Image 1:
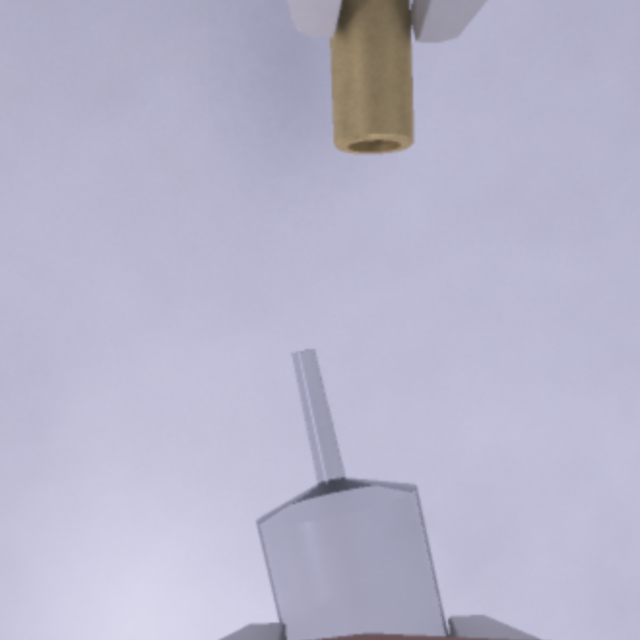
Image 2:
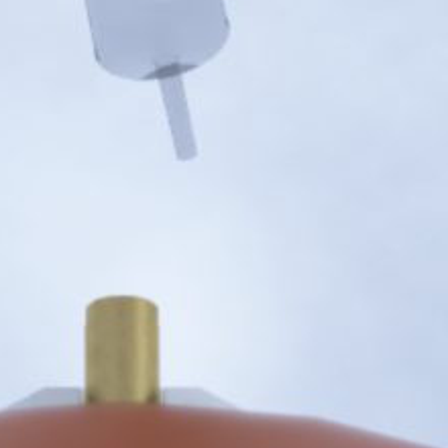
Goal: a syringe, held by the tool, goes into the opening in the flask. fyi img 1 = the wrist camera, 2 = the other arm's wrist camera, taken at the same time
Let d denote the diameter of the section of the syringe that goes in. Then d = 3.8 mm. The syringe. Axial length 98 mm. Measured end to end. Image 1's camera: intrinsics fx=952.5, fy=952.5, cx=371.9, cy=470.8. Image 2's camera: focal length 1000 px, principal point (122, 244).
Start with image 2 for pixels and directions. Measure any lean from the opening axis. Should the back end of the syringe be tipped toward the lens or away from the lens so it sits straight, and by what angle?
Away from the lens, 3°

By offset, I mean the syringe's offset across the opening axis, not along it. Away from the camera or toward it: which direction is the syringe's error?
Away from the camera.

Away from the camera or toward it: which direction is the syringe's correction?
Toward the camera.

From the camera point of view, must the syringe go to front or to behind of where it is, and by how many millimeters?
To front, 2.7 mm

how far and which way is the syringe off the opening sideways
9.6 mm right

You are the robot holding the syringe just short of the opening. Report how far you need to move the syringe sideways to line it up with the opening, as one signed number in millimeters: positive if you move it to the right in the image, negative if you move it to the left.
-9.6 mm

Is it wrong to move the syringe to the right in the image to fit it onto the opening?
Yes

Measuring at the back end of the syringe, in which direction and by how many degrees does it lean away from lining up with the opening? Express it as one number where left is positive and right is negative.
+10°

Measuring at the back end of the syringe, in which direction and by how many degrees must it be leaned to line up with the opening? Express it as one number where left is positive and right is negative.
-10°

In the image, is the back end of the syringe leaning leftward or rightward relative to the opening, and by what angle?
Leftward, 10°
